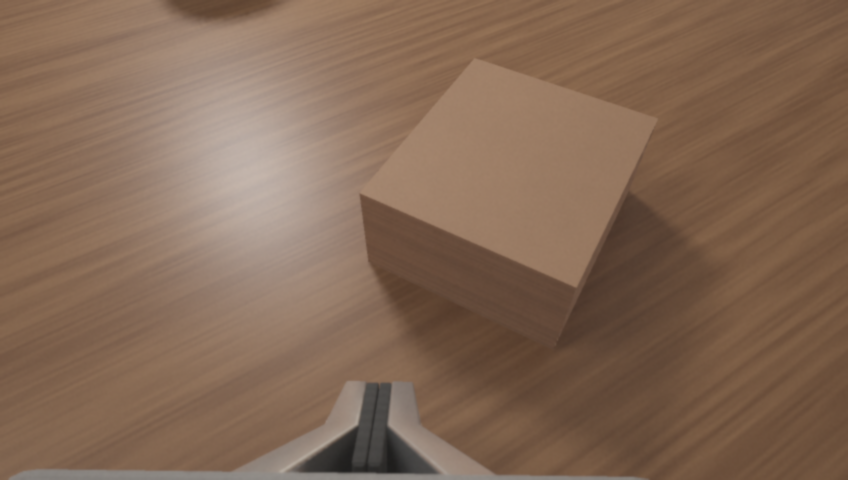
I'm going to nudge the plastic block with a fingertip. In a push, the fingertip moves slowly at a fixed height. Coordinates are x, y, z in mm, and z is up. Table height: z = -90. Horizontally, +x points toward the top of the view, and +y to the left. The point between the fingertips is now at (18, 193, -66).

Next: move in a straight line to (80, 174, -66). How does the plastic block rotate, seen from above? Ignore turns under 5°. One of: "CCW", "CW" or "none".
CW

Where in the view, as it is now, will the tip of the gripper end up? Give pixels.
(458, 191)

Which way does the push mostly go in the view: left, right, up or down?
up

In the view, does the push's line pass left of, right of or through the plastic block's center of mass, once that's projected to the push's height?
Left of it
